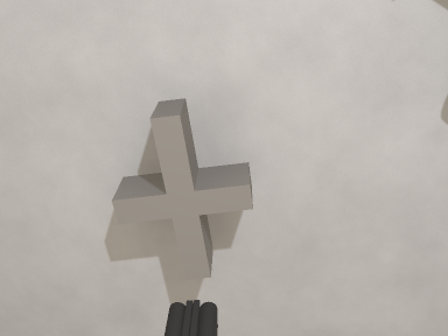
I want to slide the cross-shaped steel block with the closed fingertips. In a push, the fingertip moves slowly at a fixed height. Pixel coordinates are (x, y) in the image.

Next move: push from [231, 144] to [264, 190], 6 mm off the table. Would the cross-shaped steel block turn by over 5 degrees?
Yes.
